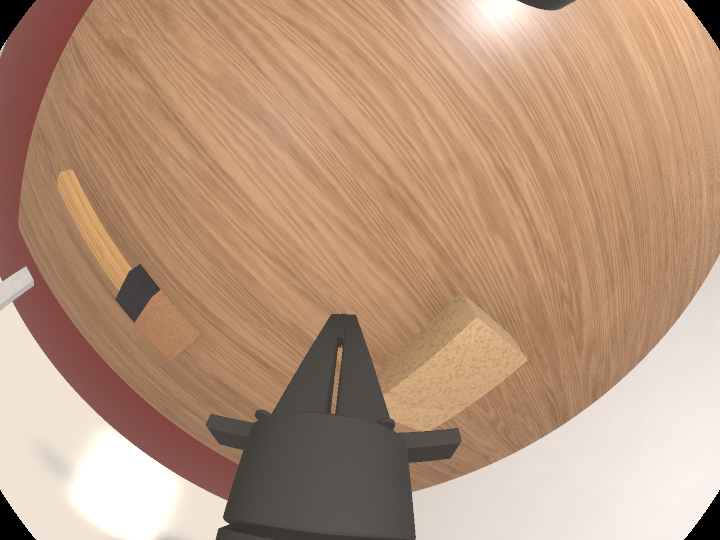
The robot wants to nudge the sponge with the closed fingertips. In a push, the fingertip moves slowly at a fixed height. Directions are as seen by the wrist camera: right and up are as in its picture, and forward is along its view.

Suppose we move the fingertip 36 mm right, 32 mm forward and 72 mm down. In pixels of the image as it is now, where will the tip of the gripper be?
[396, 403]

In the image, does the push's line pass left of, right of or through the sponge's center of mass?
Left of it

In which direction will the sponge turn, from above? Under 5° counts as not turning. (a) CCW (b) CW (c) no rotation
a
